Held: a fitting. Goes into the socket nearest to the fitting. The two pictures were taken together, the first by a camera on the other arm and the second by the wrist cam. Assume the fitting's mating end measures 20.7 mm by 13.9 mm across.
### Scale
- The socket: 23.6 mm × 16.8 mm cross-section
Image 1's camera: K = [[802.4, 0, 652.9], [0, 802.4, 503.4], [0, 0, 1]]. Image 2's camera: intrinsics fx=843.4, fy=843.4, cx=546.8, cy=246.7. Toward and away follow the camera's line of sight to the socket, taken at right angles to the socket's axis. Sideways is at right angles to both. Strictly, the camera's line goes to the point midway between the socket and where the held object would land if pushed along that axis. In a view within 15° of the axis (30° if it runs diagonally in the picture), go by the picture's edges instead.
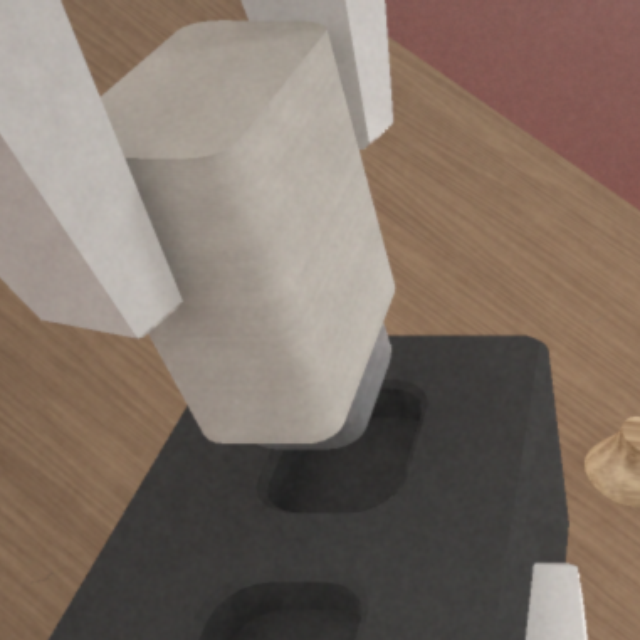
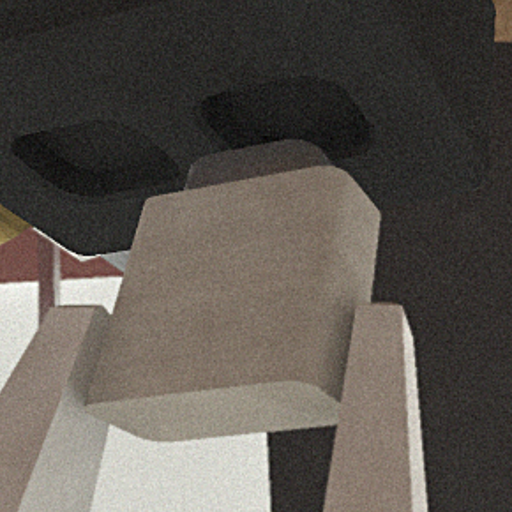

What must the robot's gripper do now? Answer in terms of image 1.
It's lined up and straight, so push it straight in.

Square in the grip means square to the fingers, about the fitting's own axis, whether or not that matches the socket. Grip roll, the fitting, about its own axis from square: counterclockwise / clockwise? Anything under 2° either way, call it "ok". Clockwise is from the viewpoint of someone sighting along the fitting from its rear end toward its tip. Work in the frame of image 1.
Counterclockwise

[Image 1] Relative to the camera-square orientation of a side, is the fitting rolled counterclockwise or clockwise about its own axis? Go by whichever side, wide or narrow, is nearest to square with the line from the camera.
Clockwise
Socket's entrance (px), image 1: [346, 440]
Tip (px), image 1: [324, 393]
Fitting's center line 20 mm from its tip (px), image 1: [267, 245]
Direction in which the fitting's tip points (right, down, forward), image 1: [-0.01, 0.67, 0.74]
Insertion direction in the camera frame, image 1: [0.00, 0.67, 0.74]
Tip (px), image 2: [271, 174]
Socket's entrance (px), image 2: [286, 127]
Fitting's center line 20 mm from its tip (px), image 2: [246, 296]
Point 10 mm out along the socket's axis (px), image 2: [274, 181]
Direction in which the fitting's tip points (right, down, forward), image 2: [0.00, -0.85, 0.52]
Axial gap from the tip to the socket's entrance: 8.7 mm
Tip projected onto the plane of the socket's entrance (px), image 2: [281, 127]
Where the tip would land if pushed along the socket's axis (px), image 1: [344, 445]
